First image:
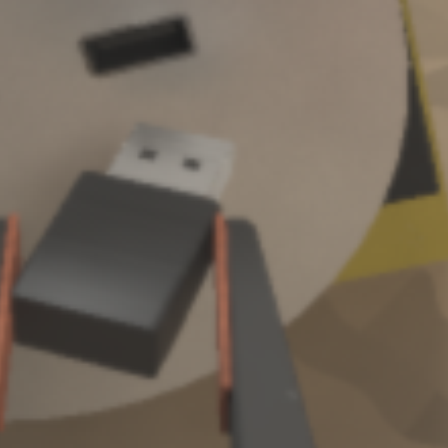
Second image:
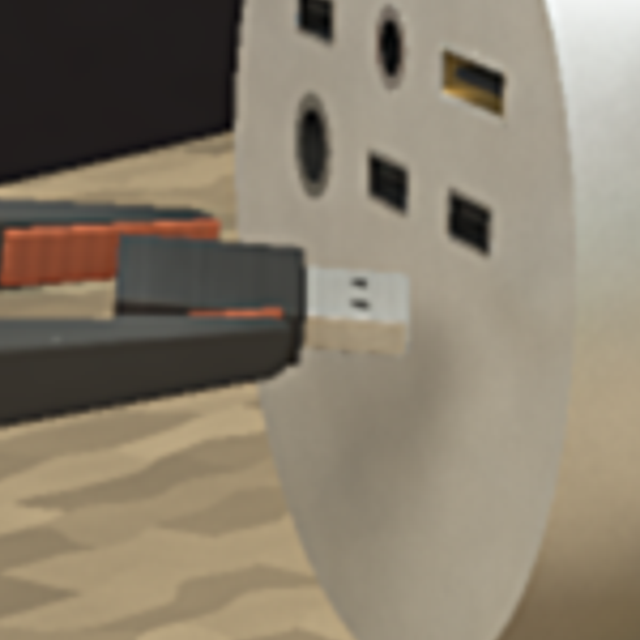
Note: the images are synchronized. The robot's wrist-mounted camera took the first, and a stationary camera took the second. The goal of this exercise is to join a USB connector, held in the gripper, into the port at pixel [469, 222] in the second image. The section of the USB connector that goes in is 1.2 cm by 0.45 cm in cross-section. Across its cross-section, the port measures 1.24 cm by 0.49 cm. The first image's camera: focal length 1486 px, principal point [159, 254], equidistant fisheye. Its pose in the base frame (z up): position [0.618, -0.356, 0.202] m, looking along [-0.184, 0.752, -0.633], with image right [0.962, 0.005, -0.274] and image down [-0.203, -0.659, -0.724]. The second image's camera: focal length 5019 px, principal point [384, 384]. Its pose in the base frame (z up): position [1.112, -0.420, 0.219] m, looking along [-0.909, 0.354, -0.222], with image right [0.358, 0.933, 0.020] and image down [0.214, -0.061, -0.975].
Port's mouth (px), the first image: [138, 46]
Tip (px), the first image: [185, 145]
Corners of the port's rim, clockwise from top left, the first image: [83, 41], [183, 17], [193, 50], [95, 73]
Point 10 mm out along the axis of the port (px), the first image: [137, 93]
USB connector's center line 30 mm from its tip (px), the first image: [93, 314]
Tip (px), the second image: [407, 315]
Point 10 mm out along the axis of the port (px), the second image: [388, 227]
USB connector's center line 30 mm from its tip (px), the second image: [145, 294]
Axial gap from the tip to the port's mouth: 9 mm
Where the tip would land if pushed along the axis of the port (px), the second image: [477, 310]
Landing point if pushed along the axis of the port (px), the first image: [184, 103]
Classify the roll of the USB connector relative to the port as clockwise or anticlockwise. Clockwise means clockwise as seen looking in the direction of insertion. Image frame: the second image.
Clockwise
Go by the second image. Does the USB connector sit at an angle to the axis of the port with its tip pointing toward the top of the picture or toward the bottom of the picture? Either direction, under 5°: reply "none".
Down
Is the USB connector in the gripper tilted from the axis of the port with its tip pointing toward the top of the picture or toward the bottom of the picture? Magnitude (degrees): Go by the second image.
Down, 7.8°
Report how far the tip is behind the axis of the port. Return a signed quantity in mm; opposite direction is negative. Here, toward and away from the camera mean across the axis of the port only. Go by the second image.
-1
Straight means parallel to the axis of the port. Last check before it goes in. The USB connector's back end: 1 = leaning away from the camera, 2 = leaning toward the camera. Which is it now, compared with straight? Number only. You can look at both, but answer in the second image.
1
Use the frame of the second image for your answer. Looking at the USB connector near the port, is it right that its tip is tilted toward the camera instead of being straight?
Yes
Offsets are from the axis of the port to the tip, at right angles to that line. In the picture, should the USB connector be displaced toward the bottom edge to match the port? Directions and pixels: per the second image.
No
